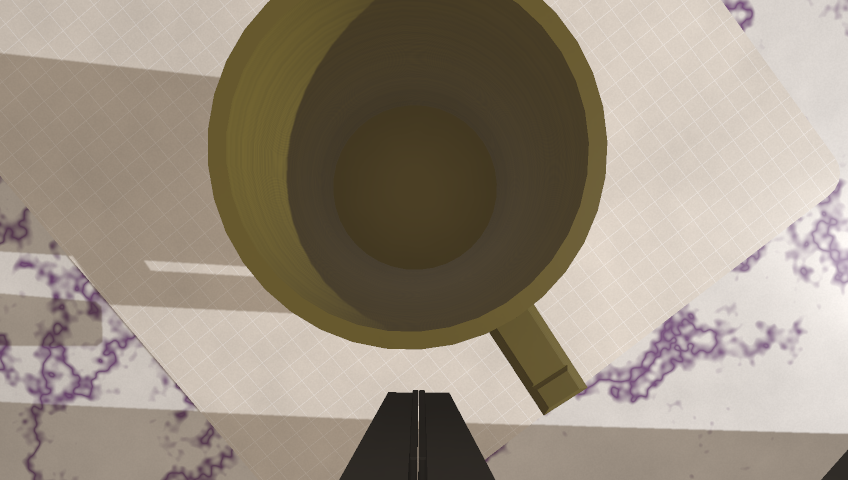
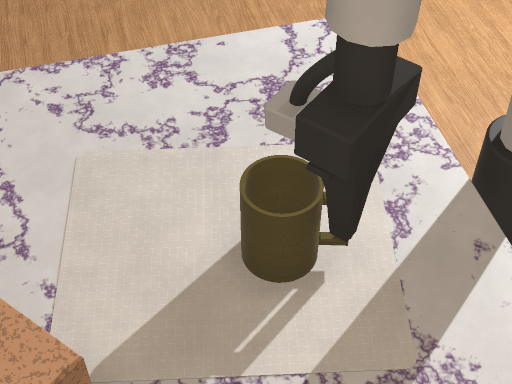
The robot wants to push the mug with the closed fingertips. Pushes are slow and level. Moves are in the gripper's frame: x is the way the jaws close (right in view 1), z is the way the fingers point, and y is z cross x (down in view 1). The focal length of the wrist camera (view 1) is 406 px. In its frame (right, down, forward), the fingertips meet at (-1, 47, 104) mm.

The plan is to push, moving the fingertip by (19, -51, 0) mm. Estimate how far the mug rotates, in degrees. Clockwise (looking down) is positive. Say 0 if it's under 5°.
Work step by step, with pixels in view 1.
The push goes from (418, 423) to (496, 225).
In view 1, it goes mostly up.
The center of mass is at (424, 196). Projected to the push's height, it's at (425, 190).
The push's line passes right of the center of mass.
Pushing up, right of the center of mass, turns it counterclockwise.
Answer: -15
